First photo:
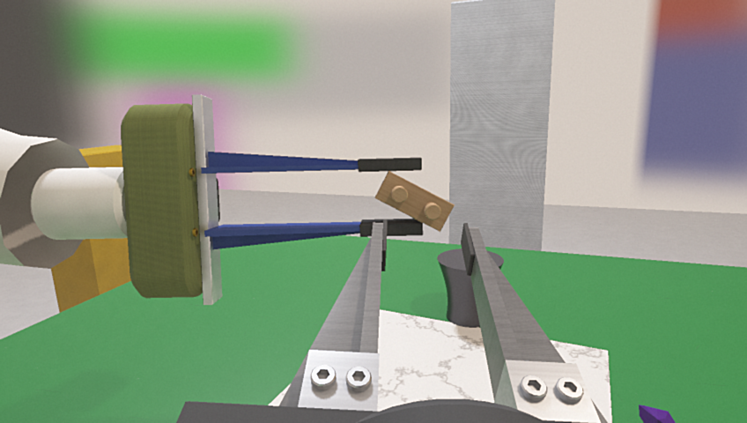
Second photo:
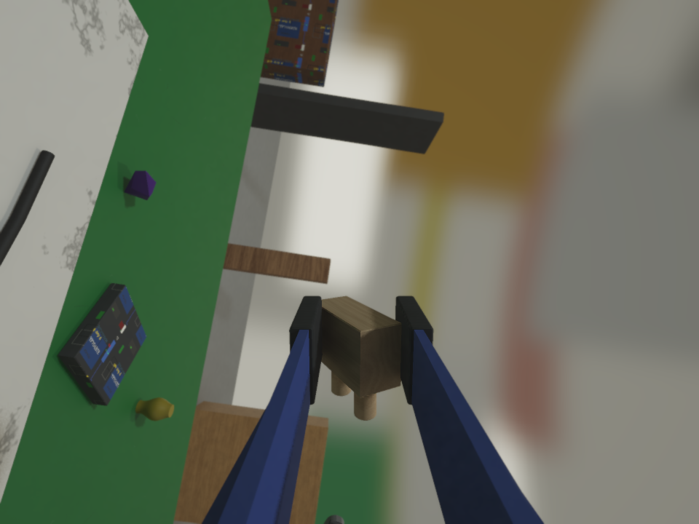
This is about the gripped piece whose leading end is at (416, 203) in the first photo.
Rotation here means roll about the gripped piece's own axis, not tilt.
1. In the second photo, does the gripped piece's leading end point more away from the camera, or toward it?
away

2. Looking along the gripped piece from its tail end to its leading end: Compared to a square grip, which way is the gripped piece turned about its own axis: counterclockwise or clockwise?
counterclockwise
